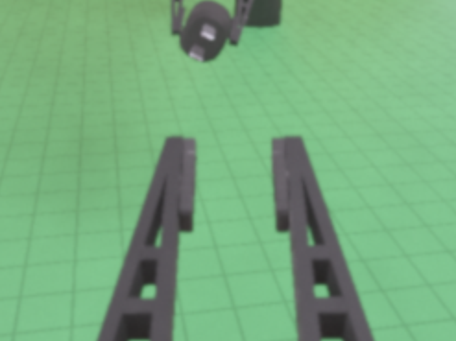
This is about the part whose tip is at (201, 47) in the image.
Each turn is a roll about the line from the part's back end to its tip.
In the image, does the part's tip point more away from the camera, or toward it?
toward
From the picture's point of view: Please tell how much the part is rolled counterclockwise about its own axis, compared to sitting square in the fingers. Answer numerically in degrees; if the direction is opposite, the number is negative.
-17.3
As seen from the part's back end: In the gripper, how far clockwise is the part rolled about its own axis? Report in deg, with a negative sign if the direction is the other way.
-17.3
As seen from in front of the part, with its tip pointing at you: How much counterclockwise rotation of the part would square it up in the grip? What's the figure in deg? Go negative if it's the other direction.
17.3
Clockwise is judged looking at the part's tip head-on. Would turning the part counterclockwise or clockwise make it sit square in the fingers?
counterclockwise
